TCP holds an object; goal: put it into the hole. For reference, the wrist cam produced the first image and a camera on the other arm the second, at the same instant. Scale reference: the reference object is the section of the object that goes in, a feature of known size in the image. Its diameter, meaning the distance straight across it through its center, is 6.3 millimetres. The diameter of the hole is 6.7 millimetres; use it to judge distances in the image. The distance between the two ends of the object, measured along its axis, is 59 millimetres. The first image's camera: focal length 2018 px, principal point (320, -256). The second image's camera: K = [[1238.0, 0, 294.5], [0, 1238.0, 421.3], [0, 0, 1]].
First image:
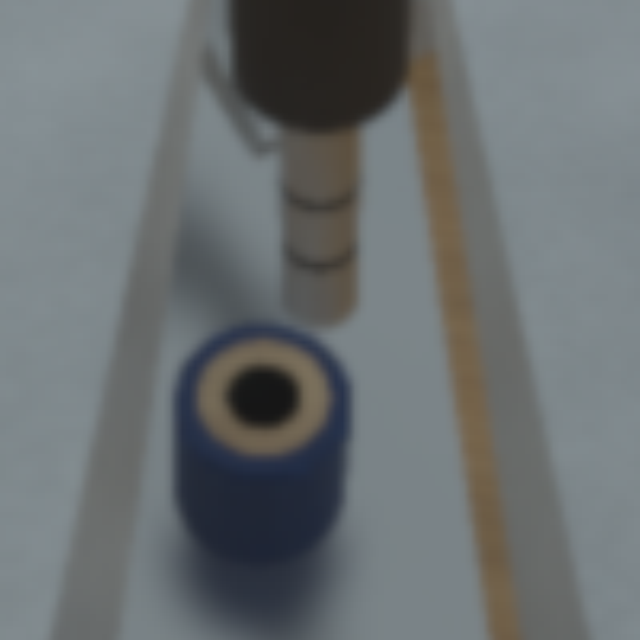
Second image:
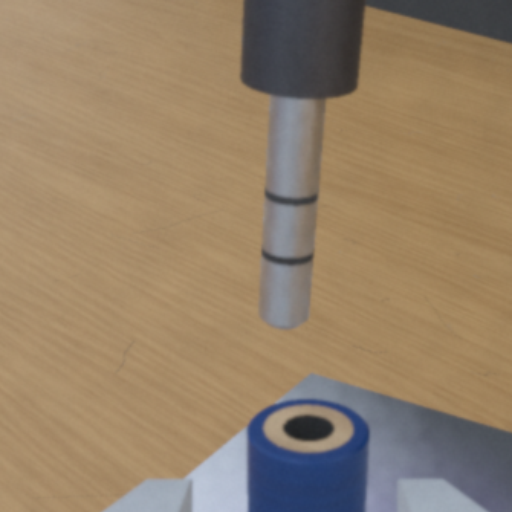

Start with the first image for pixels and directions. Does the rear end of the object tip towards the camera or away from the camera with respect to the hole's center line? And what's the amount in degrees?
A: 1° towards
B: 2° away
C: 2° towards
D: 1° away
C
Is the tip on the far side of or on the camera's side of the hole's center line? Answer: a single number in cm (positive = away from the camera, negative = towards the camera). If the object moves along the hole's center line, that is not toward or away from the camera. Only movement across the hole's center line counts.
0.0
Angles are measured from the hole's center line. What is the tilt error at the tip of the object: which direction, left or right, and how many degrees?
Right, 2°
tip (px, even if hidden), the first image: (319, 303)
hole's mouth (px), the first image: (263, 396)
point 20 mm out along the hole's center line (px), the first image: (269, 253)
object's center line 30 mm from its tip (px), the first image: (319, 63)
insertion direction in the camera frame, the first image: [-0.04, 0.78, 0.62]
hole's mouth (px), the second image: (308, 428)
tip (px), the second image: (283, 321)
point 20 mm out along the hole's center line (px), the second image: (311, 286)
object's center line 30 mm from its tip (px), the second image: (299, 81)
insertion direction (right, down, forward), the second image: [-0.01, 0.85, 0.52]
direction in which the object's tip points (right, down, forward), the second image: [-0.06, 0.85, 0.52]
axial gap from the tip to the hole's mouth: 1.4 cm
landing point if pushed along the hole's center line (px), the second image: (282, 417)
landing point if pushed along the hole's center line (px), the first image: (313, 400)
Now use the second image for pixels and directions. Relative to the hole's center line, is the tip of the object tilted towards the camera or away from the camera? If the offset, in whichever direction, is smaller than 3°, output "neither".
neither
